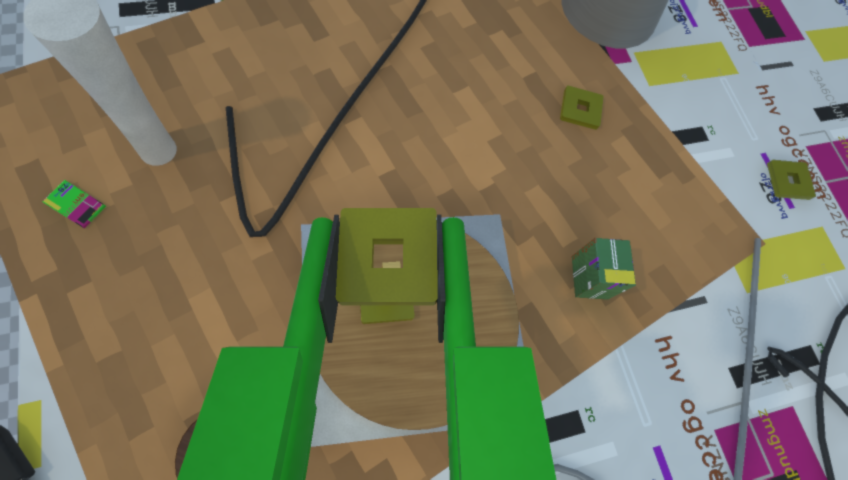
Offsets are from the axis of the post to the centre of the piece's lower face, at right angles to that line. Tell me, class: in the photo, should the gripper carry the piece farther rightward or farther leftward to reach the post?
It should carry it farther rightward.
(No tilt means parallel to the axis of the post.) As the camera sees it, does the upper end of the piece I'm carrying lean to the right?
No
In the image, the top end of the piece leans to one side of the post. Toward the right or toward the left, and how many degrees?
Toward the left, 7°
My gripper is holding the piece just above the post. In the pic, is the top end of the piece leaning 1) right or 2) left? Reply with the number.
2
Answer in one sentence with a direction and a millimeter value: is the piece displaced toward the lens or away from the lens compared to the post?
It is displaced 22.0 mm toward the lens.
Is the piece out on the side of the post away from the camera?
No
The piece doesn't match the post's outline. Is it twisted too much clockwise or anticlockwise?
clockwise
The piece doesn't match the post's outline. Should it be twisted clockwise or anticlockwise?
anticlockwise
